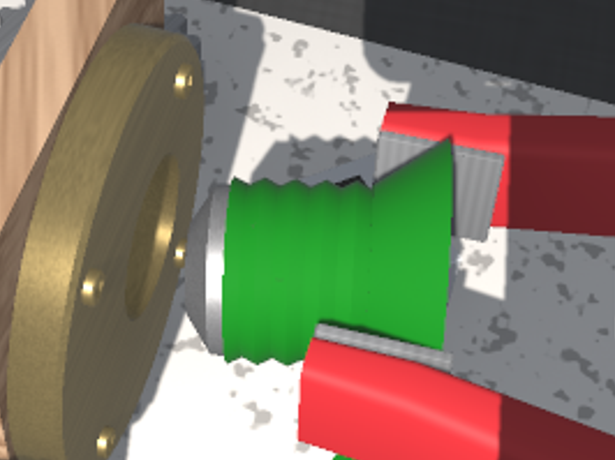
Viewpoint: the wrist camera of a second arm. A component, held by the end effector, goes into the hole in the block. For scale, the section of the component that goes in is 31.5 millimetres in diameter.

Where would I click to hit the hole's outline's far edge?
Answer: x=169, y=242
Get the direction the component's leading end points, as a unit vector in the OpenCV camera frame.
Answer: [-1.00, -0.05, 0.07]
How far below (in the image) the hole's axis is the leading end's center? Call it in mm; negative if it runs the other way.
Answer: +3.9
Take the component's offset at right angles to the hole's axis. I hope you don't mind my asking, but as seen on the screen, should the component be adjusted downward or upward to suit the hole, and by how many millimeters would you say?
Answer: Upward, 3.9 mm
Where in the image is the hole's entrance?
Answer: x=152, y=237
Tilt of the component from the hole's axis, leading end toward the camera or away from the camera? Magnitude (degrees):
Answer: 4° toward
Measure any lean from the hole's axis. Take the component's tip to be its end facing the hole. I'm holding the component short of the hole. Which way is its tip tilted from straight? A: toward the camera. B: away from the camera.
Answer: A
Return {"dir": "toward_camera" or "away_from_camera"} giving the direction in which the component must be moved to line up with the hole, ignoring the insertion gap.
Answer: {"dir": "away_from_camera"}
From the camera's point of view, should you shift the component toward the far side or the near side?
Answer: The far side
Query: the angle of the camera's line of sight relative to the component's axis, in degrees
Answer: 83
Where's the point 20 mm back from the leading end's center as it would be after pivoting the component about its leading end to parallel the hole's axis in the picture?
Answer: x=294, y=296
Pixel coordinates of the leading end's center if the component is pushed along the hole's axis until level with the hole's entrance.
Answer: x=143, y=257
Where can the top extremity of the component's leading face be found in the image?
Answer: x=192, y=220
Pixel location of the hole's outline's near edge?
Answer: x=134, y=232
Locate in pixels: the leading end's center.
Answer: x=190, y=269
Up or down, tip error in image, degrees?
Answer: Down 12°
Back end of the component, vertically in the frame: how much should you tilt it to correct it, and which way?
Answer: 12°, down
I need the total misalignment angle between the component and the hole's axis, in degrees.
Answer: 12
